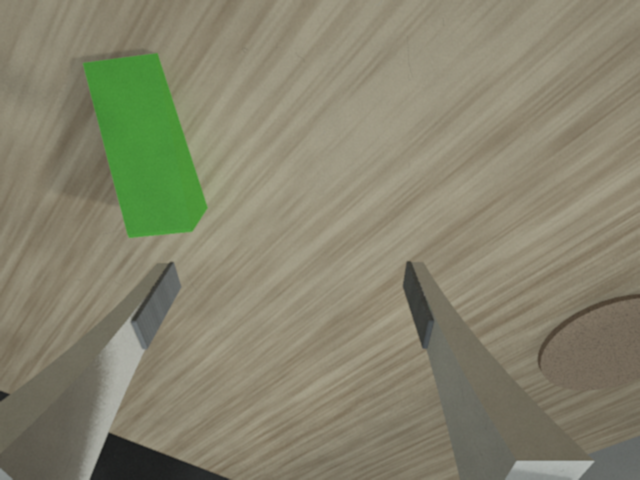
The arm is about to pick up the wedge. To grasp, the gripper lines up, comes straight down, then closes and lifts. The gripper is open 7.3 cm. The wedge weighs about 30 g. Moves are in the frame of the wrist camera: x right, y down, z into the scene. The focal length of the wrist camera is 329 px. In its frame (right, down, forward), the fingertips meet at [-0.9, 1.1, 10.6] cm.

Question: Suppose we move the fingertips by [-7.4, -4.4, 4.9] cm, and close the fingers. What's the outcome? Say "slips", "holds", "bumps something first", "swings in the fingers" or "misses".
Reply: holds

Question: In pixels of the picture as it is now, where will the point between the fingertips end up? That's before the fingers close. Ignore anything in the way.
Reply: [142, 168]
